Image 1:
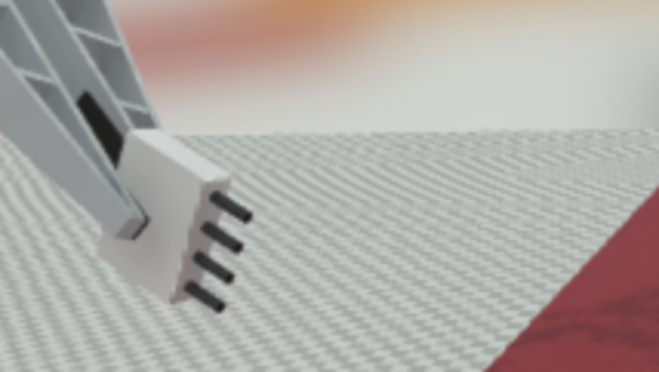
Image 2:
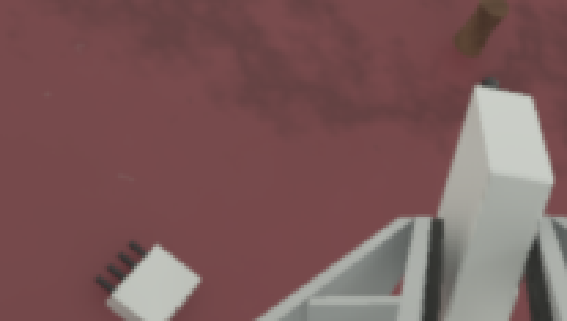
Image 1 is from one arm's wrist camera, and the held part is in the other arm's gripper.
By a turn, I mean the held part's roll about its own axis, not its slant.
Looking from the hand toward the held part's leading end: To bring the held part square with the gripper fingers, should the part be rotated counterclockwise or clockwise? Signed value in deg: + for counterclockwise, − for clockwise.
15
